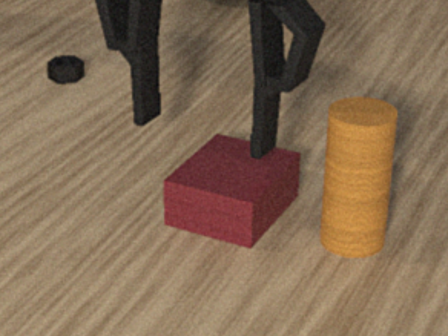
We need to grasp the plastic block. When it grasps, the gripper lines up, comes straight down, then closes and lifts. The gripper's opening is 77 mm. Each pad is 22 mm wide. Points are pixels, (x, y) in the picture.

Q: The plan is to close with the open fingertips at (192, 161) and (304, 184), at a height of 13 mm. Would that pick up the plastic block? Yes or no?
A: Yes
